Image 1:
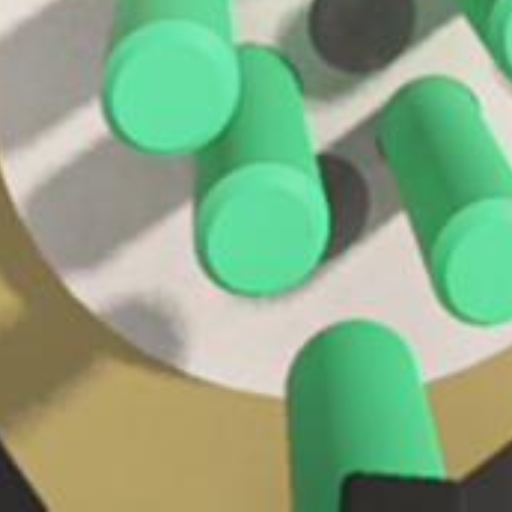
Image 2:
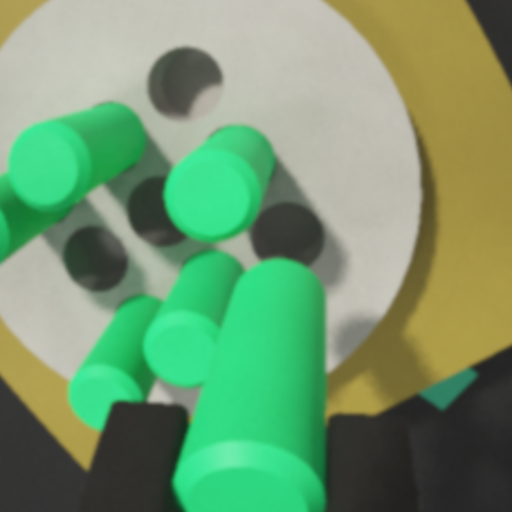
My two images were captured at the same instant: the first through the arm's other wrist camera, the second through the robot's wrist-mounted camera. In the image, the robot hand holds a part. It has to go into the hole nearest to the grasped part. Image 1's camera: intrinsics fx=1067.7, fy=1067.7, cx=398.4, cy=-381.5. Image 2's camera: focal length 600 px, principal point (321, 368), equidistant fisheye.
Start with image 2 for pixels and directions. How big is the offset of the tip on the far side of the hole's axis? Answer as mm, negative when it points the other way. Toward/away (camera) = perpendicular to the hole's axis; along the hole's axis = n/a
0.1
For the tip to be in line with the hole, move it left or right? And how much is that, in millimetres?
Left, 0.1 mm
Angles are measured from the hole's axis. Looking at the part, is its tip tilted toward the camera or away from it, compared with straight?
toward
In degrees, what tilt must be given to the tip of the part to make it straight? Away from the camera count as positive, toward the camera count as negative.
+3°
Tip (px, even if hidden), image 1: (350, 376)
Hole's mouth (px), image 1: (315, 208)
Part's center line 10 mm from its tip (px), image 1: (358, 431)
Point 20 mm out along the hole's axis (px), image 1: (330, 280)
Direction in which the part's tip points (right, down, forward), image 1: [-0.15, 0.01, 0.99]
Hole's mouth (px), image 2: (287, 238)
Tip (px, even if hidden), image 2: (280, 298)
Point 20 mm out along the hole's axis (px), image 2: (284, 263)
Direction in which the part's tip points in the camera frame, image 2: [0.01, -0.53, 0.85]
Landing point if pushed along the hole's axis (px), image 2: (288, 238)
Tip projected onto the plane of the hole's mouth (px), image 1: (314, 209)
